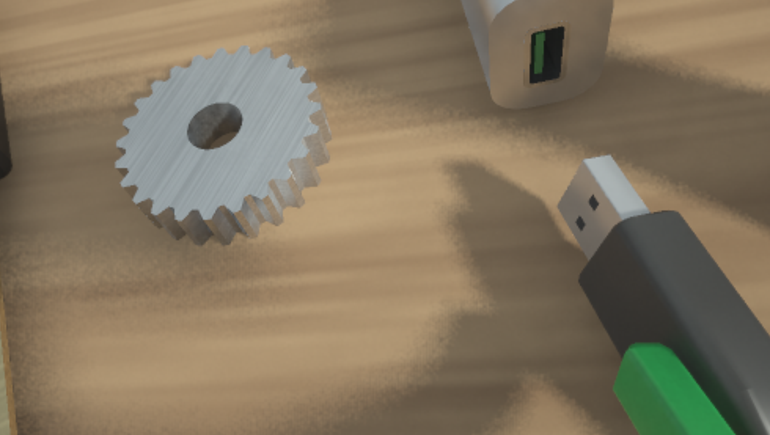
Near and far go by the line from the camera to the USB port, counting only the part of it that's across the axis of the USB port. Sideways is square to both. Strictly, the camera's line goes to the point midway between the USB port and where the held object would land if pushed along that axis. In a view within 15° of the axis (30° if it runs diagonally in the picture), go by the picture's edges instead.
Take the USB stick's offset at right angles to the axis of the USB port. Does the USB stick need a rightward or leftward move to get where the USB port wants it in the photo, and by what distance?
Rightward, 2 mm

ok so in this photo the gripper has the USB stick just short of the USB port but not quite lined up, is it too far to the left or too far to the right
too far to the left

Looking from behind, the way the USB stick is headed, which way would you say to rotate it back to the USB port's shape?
Counterclockwise.

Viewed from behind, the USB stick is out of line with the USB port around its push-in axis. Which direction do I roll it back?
Counterclockwise

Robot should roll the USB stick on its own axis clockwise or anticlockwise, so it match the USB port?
anticlockwise

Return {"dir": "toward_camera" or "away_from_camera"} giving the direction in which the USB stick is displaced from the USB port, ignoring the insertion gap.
{"dir": "away_from_camera"}

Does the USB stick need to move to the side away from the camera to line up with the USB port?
No

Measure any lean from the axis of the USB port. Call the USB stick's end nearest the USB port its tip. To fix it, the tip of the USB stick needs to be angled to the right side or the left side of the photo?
It needs to be angled to the right side.

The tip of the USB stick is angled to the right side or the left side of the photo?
It is angled to the left side.
